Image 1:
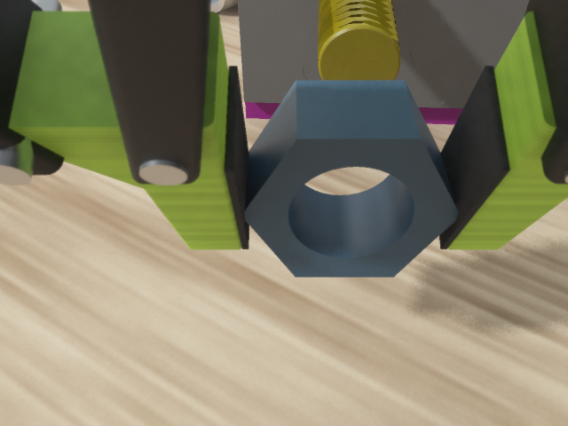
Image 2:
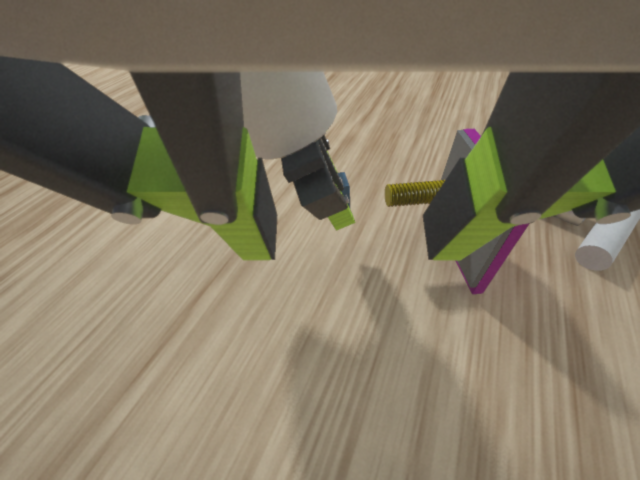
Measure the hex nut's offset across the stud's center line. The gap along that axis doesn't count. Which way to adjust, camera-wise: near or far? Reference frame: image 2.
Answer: Near.
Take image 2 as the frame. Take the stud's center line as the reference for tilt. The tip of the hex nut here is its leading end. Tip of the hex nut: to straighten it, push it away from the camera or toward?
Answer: Toward
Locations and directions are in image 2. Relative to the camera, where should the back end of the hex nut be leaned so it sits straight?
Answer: Away from the camera
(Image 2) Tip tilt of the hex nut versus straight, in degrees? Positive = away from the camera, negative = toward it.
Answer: +3°
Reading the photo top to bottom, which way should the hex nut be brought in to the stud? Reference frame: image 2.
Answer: Toward the bottom
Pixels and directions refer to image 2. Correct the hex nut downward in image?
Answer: Yes
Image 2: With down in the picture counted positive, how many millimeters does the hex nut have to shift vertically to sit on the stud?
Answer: 3.1 mm
